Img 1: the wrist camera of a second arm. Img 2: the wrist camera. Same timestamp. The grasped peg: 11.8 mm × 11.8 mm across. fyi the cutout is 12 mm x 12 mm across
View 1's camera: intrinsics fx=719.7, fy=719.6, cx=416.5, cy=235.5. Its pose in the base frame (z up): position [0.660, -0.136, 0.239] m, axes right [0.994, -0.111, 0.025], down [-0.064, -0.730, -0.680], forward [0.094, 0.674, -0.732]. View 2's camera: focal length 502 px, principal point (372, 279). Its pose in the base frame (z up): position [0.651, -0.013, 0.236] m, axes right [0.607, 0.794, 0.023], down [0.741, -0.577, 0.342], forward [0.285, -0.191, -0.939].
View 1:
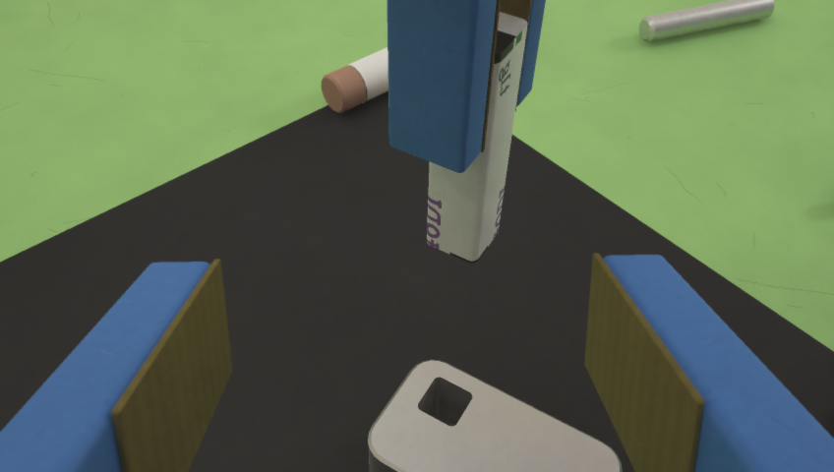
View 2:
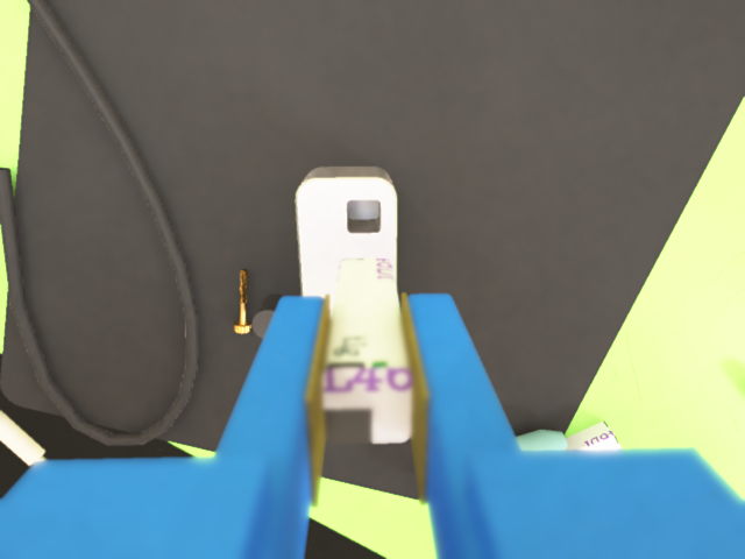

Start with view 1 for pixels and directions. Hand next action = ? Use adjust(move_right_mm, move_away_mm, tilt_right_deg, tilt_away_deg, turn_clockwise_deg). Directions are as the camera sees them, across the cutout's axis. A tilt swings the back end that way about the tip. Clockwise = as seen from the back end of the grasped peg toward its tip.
adjust(0.0, 0.1, 1, 0, 0)
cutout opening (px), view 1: (445, 401)
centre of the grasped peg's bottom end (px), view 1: (462, 235)
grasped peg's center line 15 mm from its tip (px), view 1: (467, 182)
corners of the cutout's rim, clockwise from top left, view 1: (437, 375), (474, 394), (454, 428), (415, 407)
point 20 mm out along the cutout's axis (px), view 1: (449, 360)
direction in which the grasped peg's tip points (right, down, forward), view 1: [-0.01, 0.68, 0.73]
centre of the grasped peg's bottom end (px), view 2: (365, 283)
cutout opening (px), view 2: (363, 216)
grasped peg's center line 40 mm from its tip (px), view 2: (367, 374)
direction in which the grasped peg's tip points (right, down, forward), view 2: [-0.02, -0.33, 0.94]
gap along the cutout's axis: 67 mm
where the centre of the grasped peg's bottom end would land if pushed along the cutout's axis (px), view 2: (363, 216)
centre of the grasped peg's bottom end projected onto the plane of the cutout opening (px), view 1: (445, 401)
